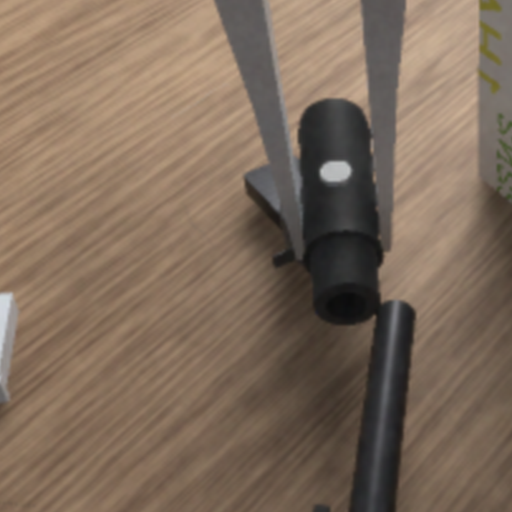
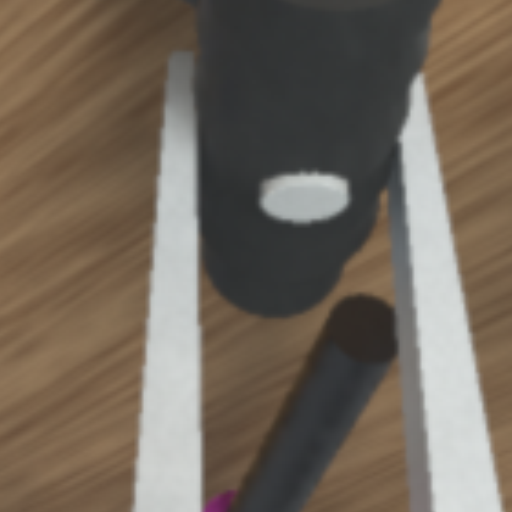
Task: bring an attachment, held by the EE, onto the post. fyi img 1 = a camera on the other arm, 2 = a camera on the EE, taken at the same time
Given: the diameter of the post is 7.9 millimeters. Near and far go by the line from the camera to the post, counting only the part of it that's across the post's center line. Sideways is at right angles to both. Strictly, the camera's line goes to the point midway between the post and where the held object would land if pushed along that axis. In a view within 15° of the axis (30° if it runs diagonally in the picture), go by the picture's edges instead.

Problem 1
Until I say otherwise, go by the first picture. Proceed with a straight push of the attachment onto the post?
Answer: No. Swing the attachment's tail end 10 degrees to the right and 6 degrees further from the camera, pivoting on its leading end. Shift the attachment 9.9 mm to the right and 5.7 mm nearer to the camera. Then slide it straight on.
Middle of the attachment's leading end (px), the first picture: (347, 305)
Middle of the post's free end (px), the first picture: (396, 314)
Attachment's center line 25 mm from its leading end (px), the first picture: (340, 217)
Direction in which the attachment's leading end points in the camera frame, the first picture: [0.13, 0.78, -0.62]
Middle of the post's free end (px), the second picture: (366, 328)
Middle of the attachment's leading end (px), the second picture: (273, 252)
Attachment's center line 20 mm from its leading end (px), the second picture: (289, 156)
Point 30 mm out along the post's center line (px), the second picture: (464, 156)
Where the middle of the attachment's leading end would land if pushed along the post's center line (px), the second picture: (258, 285)
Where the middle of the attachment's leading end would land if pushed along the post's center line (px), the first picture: (343, 327)
